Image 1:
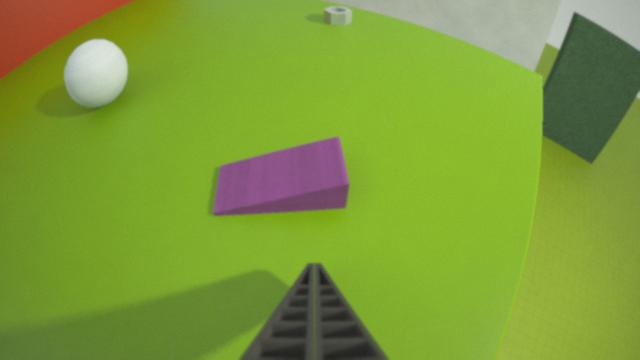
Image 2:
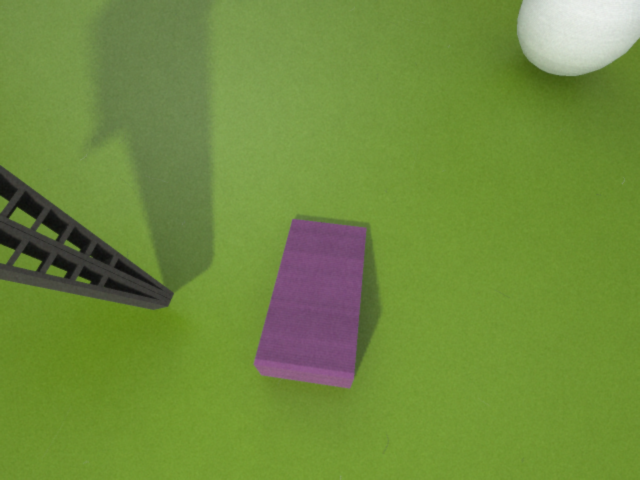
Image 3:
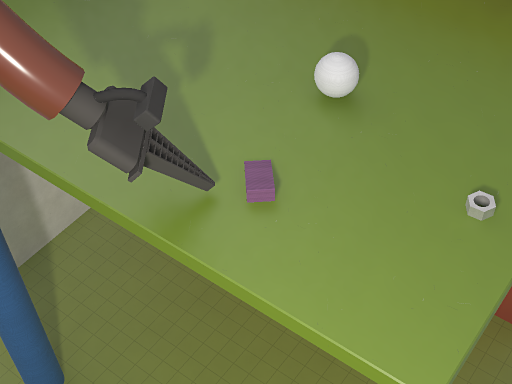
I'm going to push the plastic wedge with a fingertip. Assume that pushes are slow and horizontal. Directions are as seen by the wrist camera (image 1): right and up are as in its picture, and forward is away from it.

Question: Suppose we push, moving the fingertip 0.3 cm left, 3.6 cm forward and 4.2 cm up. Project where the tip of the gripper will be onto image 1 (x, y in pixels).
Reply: (309, 185)

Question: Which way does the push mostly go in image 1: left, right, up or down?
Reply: up

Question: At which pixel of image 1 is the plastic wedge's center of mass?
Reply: (294, 178)

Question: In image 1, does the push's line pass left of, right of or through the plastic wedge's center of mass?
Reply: Right of it

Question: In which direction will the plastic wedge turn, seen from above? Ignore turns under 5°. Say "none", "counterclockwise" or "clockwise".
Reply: counterclockwise
